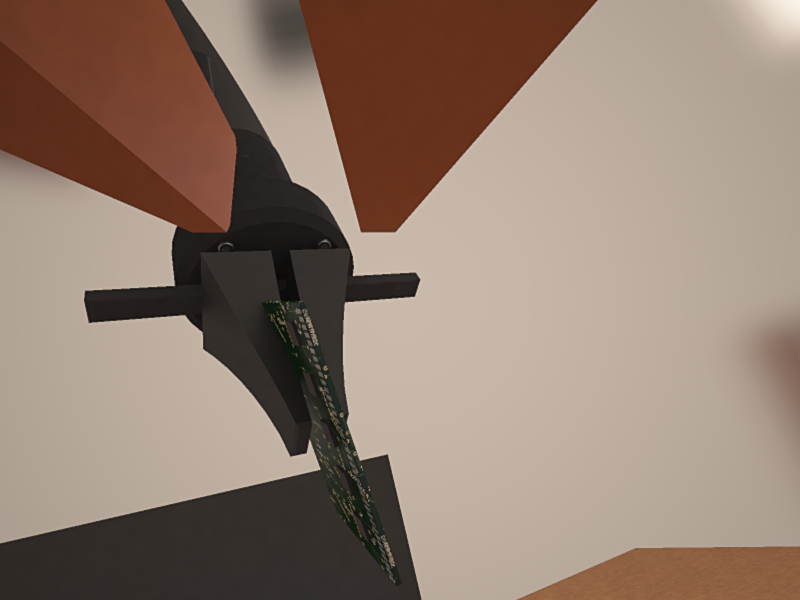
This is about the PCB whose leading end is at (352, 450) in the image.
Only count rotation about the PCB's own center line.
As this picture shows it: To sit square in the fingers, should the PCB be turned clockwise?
yes
